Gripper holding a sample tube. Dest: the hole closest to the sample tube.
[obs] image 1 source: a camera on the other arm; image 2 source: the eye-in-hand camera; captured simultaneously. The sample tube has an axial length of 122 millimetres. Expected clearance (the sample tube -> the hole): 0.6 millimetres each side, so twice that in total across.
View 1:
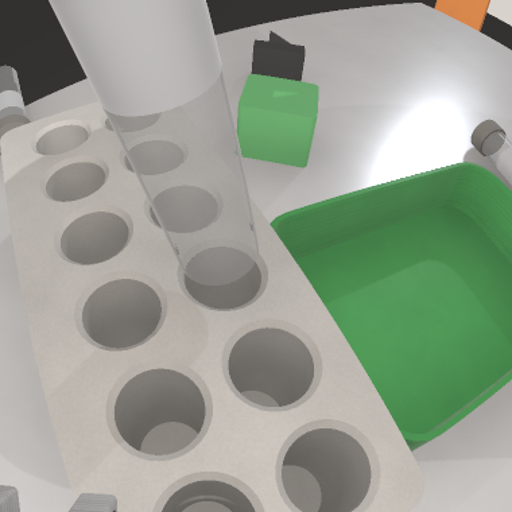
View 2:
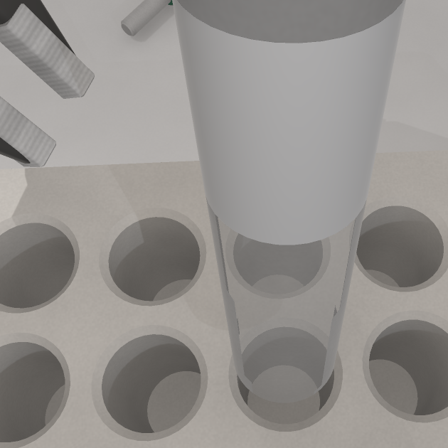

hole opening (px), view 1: (222,272)
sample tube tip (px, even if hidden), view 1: (218,252)
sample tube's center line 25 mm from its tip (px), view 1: (200,196)
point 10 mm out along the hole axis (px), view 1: (224,252)
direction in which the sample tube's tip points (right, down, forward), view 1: [0.23, 0.41, 0.88]
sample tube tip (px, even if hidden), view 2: (284,355)
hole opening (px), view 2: (285,372)
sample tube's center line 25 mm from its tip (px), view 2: (285,302)
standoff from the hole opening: 11.4 mm
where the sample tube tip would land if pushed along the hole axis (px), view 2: (283,365)
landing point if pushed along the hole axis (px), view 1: (217,275)
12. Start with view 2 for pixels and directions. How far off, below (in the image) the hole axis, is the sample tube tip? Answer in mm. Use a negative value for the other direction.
-1.9
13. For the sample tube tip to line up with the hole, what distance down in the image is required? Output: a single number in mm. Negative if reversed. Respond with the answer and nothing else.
1.9
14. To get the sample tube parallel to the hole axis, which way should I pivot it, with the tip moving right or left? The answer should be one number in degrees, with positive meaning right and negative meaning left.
0
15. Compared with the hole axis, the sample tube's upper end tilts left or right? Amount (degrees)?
0°
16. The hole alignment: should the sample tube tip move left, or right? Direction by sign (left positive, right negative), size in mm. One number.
-0.5
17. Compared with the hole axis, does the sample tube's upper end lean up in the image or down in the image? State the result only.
up
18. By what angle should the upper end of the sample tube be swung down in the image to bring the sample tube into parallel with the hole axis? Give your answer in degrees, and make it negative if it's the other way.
13
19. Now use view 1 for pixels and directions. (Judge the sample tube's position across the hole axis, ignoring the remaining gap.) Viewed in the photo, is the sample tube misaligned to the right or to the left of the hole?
Left
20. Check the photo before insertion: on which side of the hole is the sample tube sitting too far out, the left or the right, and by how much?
The left, 1.6 mm
